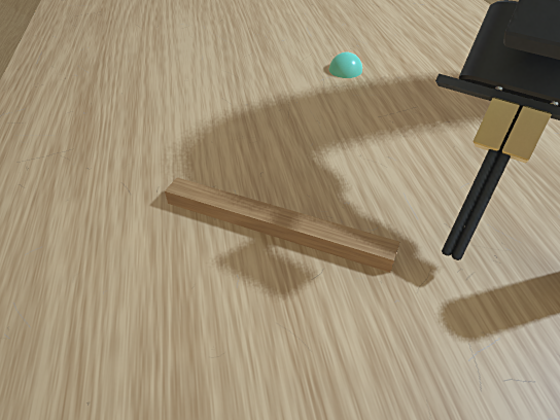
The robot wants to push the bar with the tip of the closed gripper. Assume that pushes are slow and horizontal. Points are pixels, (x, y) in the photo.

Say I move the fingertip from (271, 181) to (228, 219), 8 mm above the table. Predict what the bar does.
It slides, and turns counterclockwise by about 15° (seen from above).
